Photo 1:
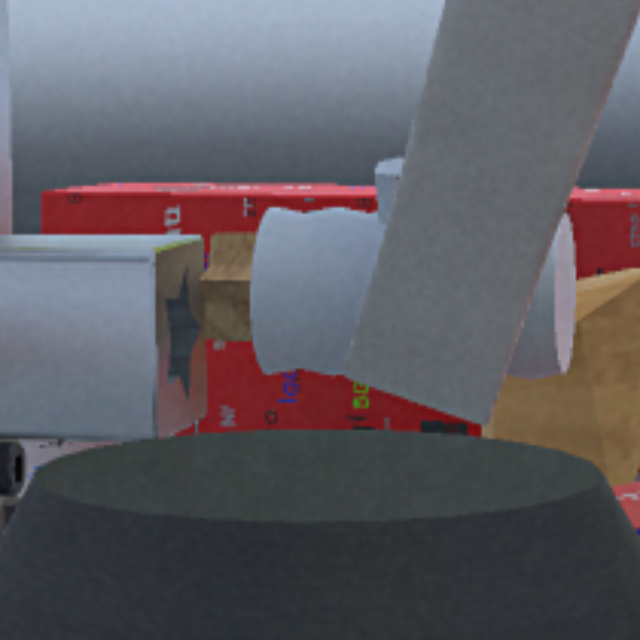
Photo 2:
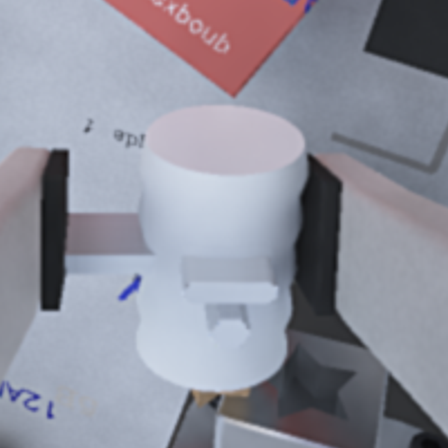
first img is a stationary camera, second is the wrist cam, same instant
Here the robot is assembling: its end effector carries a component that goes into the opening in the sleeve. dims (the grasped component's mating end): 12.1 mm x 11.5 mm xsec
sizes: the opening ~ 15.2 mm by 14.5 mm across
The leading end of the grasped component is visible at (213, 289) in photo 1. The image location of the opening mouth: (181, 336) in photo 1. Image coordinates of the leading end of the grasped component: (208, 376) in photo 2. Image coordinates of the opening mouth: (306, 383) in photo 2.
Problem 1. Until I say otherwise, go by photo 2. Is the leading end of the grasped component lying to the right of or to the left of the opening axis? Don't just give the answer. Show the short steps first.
Tip at (208, 376), opening at (306, 383)
Gap along the axis ≈ 0.2 mm
Pushed straight in, it lands at (208, 377)
Its miss has a component of 98.0 px to the left
Scale that way ≈ 7.22 px/mm
Offset = 98.0 / 7.22 = 13.6 mm
Final answer: left
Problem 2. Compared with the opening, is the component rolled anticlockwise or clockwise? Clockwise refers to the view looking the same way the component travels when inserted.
anticlockwise
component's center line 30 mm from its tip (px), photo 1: (480, 292)
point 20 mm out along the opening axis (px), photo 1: (365, 339)
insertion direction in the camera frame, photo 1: [-0.95, 0.01, 0.31]
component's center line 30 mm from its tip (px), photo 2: (220, 200)
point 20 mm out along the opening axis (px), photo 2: (322, 270)
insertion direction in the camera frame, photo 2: [-0.01, 0.89, 0.46]
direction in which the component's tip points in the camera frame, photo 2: [-0.01, 0.89, 0.46]
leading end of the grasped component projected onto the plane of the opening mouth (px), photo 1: (211, 289)
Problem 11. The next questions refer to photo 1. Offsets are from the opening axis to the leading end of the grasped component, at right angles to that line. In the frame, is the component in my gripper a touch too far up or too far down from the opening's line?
up
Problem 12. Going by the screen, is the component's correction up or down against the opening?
The correction is down on the screen.
